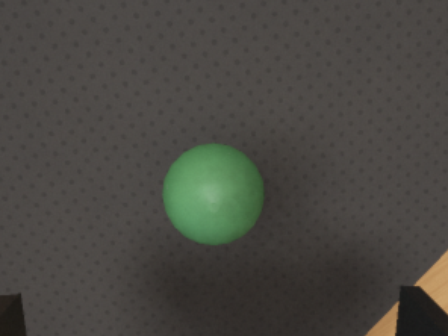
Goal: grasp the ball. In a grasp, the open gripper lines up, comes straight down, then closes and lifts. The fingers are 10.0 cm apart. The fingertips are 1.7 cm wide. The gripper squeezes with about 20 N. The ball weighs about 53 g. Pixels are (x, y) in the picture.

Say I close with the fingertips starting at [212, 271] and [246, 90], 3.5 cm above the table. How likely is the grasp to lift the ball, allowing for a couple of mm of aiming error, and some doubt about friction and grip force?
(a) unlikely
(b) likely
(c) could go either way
b
